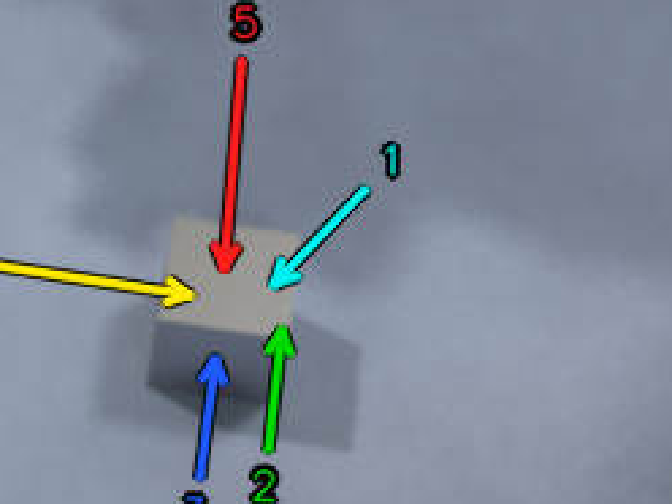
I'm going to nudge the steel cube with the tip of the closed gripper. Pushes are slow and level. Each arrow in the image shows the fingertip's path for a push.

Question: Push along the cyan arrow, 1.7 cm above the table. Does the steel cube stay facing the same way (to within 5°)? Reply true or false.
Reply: false
